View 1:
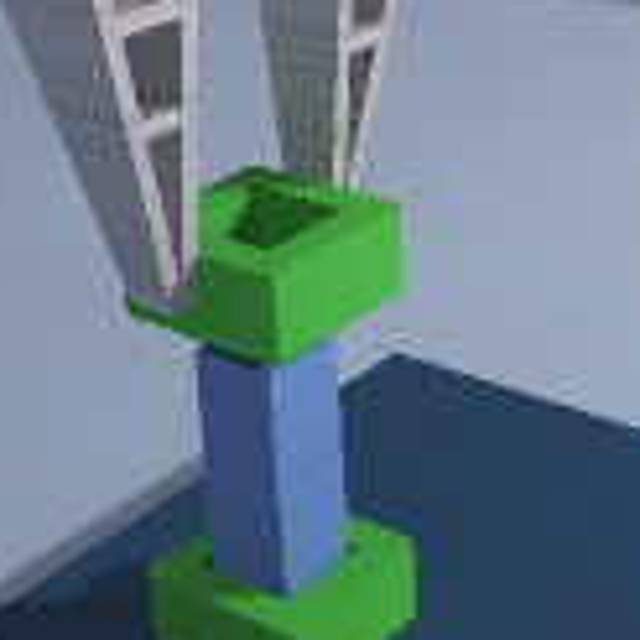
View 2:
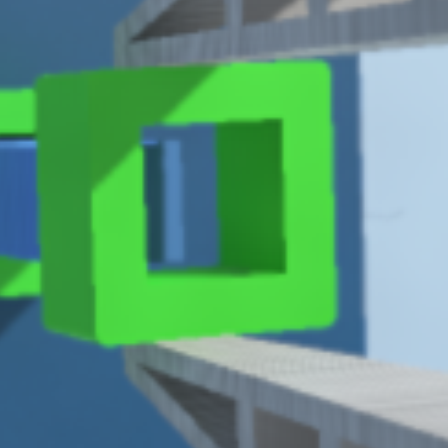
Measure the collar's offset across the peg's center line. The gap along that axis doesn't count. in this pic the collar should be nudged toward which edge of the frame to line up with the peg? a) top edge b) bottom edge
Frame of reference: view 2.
b

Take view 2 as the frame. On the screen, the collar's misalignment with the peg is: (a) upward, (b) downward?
(a) upward

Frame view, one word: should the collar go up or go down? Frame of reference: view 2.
down
